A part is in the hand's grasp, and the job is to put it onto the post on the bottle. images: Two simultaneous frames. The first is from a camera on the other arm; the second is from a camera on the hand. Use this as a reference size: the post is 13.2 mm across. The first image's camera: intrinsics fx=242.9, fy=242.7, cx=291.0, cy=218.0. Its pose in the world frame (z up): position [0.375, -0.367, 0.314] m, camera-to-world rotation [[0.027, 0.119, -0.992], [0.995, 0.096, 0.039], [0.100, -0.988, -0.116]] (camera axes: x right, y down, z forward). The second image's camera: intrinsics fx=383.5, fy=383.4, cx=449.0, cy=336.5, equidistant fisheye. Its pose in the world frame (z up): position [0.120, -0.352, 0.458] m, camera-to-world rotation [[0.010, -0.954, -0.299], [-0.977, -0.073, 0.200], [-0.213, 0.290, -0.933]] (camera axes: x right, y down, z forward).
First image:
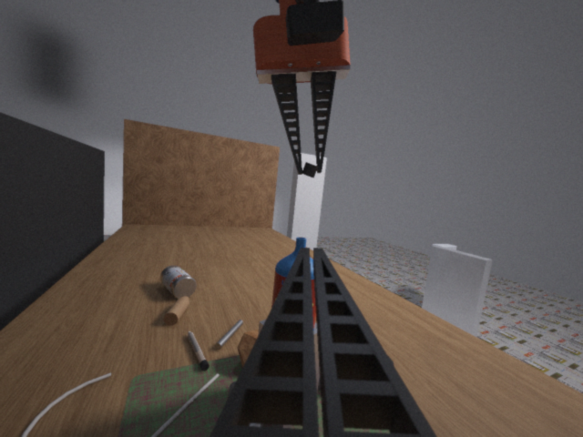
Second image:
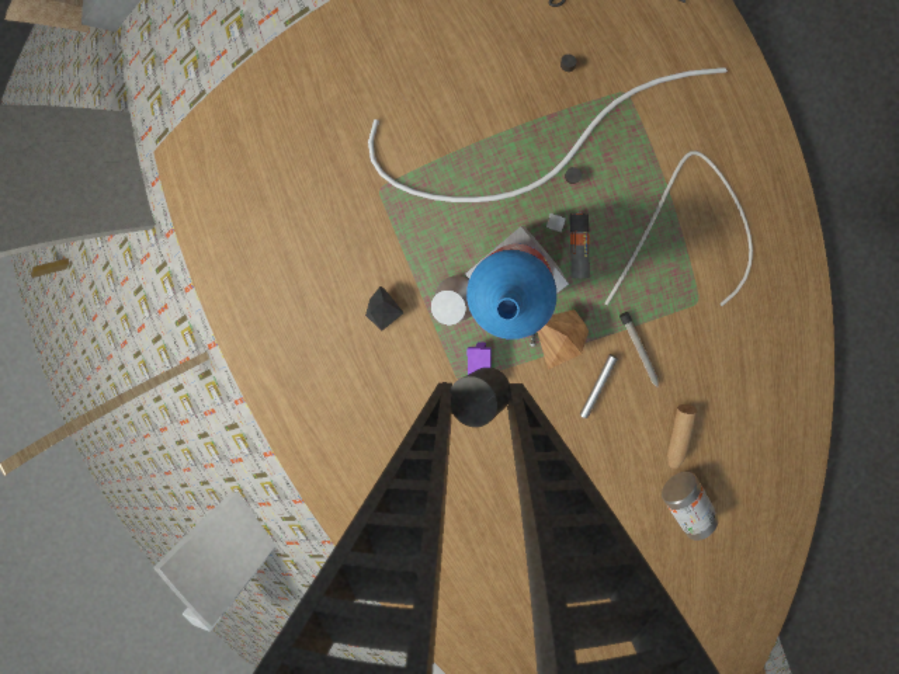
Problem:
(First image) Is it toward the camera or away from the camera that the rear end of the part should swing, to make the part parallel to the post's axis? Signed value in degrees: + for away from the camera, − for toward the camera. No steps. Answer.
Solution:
7

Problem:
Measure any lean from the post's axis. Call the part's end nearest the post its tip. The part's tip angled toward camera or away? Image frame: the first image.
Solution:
away

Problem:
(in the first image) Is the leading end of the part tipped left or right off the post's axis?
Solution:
Left

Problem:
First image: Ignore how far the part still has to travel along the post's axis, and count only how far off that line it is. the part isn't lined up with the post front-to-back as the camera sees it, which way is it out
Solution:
back, away from the camera

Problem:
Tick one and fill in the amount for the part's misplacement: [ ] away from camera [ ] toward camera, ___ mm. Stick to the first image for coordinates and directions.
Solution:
Away from camera, 11.5 mm
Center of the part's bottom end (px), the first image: [307, 175]
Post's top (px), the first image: [301, 238]
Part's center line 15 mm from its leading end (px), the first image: [311, 164]
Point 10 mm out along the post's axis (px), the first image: [302, 230]
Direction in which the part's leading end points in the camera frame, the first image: [-0.35, 0.91, 0.24]
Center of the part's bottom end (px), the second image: [489, 390]
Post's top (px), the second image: [507, 309]
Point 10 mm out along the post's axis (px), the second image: [506, 313]
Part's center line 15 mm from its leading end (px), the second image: [472, 402]
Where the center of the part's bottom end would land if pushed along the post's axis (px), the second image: [505, 329]
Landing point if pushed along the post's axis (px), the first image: [301, 236]

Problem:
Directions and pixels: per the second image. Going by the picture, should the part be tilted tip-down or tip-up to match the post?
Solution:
tip-up
